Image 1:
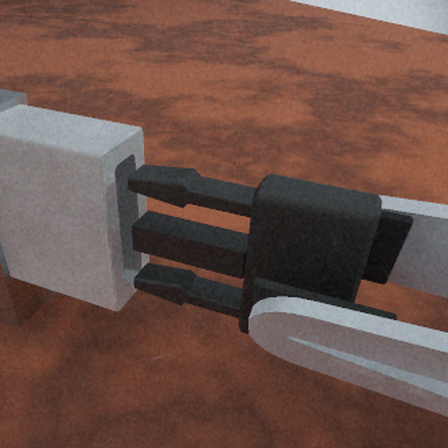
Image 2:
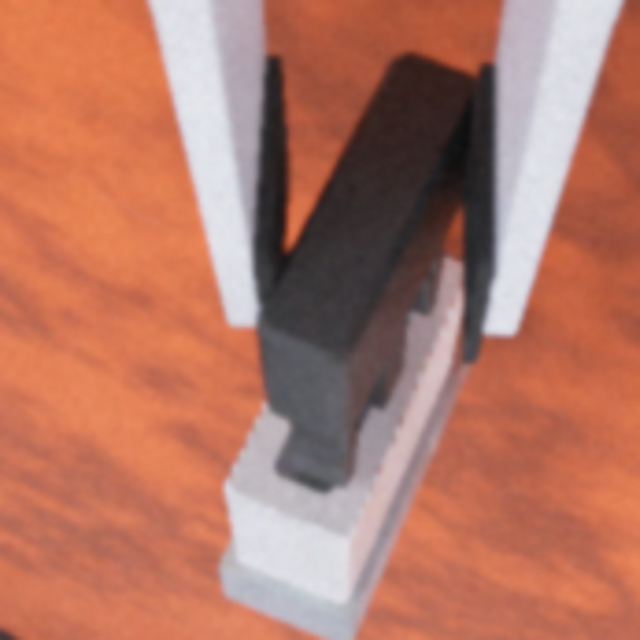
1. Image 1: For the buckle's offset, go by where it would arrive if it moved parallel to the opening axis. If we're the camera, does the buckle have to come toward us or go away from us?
away from us

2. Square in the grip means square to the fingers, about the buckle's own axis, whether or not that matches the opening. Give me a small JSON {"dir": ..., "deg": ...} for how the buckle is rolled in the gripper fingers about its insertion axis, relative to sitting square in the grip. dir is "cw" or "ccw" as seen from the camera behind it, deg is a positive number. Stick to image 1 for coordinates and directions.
{"dir": "cw", "deg": 23}

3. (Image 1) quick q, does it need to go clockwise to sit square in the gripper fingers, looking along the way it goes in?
no

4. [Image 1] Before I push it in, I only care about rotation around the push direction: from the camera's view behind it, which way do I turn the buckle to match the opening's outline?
Counterclockwise

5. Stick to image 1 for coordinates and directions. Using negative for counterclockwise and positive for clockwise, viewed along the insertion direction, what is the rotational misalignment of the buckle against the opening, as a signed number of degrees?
+2°
